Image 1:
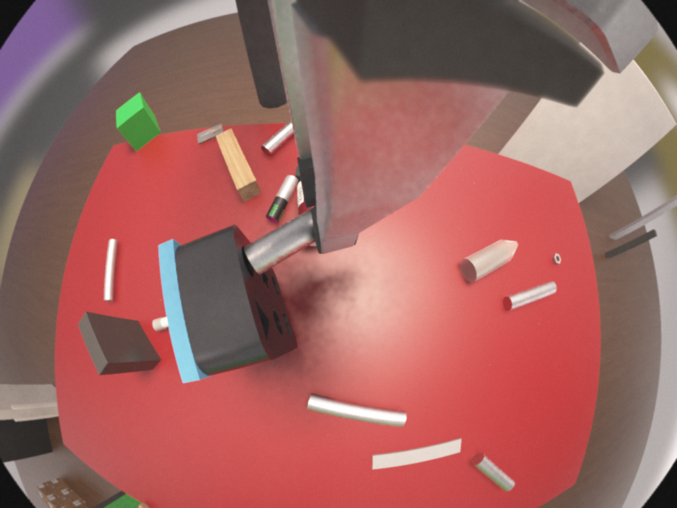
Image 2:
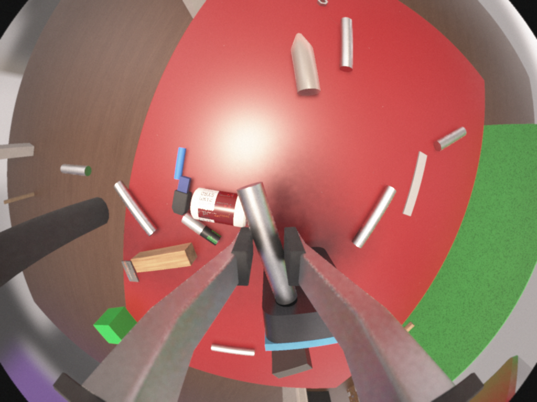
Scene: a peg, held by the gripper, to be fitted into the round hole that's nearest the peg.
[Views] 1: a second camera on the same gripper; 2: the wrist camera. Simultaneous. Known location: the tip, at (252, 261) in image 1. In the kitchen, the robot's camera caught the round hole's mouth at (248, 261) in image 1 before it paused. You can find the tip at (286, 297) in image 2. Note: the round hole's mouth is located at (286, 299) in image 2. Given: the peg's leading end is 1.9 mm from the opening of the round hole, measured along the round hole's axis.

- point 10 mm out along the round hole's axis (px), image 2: (286, 289)
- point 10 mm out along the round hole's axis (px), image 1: (266, 255)
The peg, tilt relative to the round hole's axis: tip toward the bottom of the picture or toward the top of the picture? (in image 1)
down
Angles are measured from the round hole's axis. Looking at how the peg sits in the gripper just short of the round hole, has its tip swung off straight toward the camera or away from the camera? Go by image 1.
Its tip has swung 4° toward the camera.
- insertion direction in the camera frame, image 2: [0.06, 0.98, 0.21]
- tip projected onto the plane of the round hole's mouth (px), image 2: (286, 299)
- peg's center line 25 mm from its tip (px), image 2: (277, 270)
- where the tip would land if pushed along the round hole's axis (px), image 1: (248, 262)
